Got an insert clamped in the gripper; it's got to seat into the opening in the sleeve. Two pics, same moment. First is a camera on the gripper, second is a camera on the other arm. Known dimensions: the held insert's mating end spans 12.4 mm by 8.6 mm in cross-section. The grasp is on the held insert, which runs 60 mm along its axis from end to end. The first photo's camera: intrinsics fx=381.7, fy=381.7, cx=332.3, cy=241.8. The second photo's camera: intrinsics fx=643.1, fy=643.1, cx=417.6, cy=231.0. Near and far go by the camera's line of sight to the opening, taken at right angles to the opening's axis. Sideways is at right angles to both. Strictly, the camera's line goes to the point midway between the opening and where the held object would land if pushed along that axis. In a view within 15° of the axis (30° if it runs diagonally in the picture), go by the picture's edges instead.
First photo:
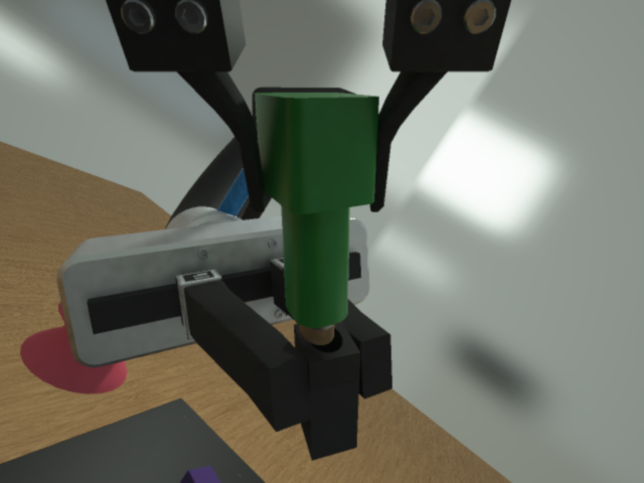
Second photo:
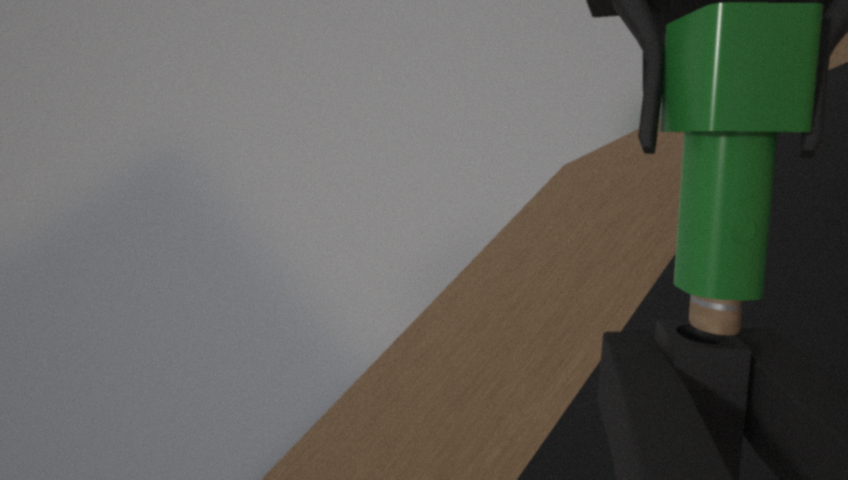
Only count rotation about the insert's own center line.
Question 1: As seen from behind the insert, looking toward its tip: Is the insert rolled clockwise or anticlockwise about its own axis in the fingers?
Anticlockwise
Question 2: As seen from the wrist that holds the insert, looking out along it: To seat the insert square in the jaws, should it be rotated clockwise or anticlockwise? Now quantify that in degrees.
26° clockwise
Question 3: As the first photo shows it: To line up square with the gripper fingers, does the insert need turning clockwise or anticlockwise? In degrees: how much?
26° clockwise
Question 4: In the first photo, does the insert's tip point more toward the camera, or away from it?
Away
